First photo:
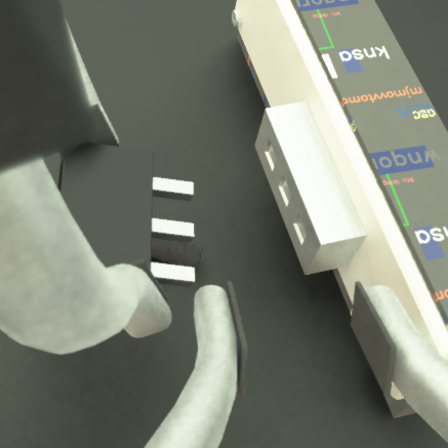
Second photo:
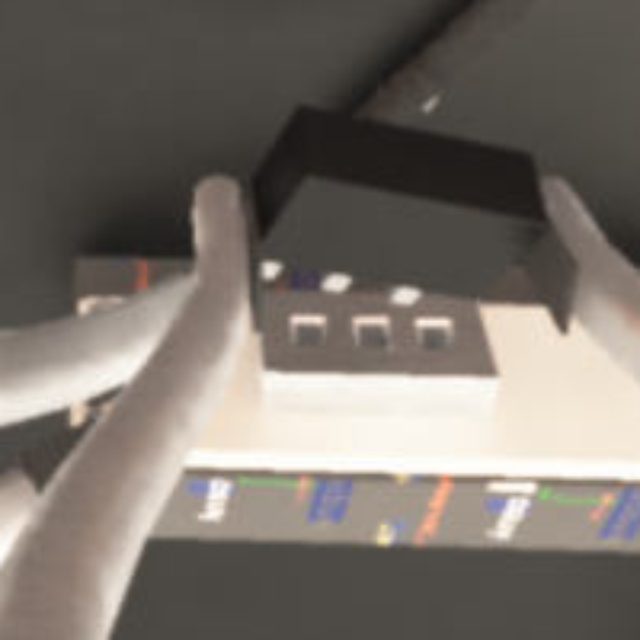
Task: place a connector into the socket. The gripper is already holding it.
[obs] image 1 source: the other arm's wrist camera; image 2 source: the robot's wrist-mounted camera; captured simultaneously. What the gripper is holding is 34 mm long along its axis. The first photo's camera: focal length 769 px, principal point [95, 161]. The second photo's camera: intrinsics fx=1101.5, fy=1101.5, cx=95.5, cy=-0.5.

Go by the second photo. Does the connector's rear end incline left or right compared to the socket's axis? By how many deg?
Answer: right, 18°
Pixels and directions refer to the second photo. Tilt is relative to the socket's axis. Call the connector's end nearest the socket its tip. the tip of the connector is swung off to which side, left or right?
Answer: left
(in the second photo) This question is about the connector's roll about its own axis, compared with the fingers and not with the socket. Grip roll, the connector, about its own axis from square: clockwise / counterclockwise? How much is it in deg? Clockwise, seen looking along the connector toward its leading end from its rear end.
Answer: clockwise, 2°
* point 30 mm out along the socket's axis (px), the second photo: [396, 224]
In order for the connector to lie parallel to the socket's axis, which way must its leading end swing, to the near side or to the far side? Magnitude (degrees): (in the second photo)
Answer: near side, 5°
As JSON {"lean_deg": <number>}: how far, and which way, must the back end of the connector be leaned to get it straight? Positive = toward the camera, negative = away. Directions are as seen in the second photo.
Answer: {"lean_deg": -5}
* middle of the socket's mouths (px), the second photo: [373, 332]
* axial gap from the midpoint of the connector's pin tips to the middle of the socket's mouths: 31.8 mm
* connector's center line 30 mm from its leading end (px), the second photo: [412, 179]
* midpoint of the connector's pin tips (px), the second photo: [330, 280]
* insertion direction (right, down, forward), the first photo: [0.98, -0.19, 0.10]
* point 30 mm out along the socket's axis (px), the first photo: [180, 211]
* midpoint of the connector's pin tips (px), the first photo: [192, 233]
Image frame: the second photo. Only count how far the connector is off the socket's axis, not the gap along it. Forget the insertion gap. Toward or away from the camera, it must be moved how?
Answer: Away from the camera
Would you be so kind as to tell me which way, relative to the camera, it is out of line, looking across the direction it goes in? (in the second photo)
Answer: Toward the camera
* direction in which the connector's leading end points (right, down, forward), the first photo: [0.99, 0.13, 0.10]
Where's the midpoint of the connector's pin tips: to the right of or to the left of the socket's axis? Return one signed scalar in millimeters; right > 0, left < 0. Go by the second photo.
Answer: -8.9
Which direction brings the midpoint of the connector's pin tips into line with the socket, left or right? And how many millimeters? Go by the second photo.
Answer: right, 8.9 mm
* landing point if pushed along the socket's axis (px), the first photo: [313, 208]
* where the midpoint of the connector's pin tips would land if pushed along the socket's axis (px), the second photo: [310, 395]
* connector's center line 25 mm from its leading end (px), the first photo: [92, 220]
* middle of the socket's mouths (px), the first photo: [284, 190]
